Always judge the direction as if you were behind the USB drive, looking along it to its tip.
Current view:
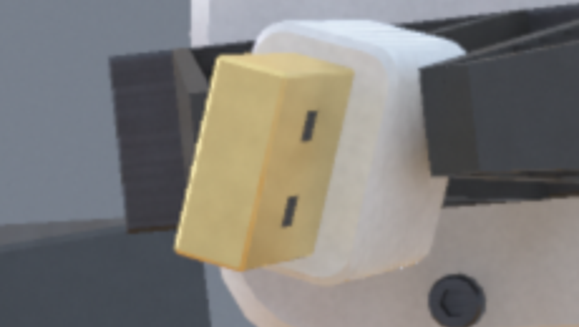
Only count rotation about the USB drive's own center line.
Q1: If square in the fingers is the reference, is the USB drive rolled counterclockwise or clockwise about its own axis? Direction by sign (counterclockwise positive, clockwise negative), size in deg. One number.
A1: +20
